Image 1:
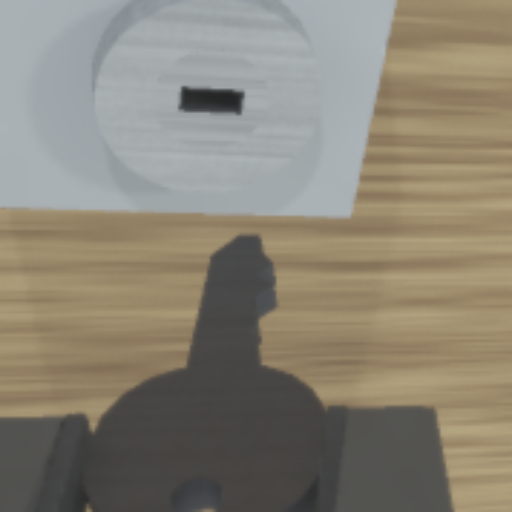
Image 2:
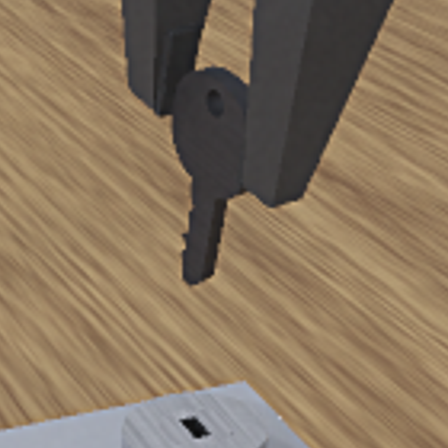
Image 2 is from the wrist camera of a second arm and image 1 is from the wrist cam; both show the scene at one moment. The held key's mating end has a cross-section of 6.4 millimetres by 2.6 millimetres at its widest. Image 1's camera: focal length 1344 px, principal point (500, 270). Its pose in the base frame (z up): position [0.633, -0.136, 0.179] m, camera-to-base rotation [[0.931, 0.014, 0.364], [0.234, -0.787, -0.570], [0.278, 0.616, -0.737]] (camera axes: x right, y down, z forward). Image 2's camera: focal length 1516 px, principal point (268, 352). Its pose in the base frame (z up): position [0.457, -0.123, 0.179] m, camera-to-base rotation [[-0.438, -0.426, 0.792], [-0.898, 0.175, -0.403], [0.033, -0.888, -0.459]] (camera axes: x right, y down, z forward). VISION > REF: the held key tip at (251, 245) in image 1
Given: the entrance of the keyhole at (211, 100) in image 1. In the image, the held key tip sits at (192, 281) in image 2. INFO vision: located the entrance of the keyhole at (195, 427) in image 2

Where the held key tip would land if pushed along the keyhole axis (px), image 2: (191, 427)
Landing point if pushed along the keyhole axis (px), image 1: (216, 96)
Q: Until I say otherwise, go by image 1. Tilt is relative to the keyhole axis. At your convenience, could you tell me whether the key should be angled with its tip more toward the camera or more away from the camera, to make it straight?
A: Toward
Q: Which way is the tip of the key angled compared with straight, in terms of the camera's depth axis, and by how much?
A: Away from the camera, 2°
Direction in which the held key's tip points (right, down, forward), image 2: [-0.17, 0.76, 0.63]
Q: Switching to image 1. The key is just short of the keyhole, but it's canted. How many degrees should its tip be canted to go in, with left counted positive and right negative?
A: +14°
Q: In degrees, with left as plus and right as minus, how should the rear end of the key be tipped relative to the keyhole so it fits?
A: -14°
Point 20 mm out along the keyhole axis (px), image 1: (236, 207)
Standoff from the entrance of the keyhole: 26.7 mm
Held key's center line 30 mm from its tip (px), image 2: (221, 119)
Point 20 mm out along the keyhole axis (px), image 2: (196, 320)
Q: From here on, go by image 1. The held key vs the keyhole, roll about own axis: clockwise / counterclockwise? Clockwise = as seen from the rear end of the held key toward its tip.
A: Counterclockwise
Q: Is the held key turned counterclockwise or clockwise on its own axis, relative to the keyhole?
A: Counterclockwise
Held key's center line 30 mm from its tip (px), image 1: (206, 483)
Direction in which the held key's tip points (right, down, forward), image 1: [-0.03, -0.62, 0.78]
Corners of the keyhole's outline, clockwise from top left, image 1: (181, 86), (244, 90), (241, 114), (178, 110)
